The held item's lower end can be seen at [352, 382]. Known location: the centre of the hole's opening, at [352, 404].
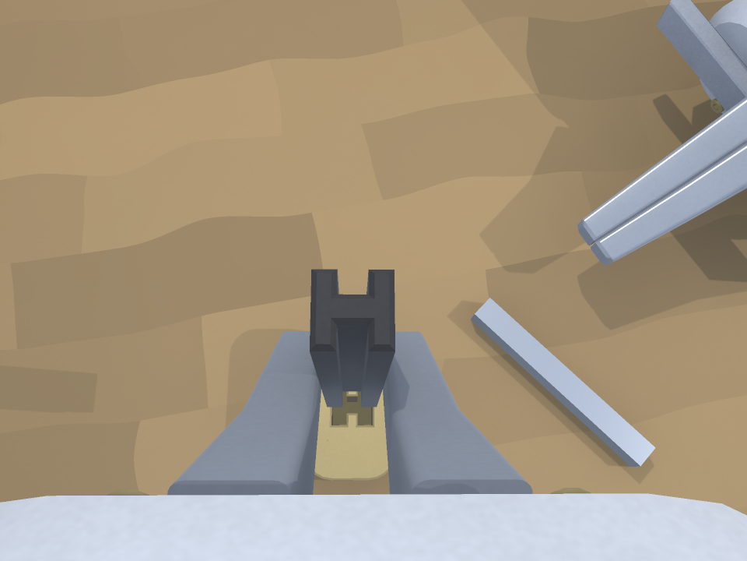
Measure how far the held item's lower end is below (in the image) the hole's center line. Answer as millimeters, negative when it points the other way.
0
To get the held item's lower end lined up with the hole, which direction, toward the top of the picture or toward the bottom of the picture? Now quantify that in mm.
0 mm
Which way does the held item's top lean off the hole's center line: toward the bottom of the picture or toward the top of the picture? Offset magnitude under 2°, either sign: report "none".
none
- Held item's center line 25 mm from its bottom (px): [352, 362]
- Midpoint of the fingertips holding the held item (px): [352, 351]
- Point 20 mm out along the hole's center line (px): [352, 395]
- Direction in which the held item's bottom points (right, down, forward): [-0.03, 0.28, 0.96]
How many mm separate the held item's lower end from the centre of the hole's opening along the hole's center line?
Hard to tell from nearly end-on: probably 39 to 59 mm. A side view would help.
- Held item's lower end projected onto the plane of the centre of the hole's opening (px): [351, 405]
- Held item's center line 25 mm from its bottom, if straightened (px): [352, 362]
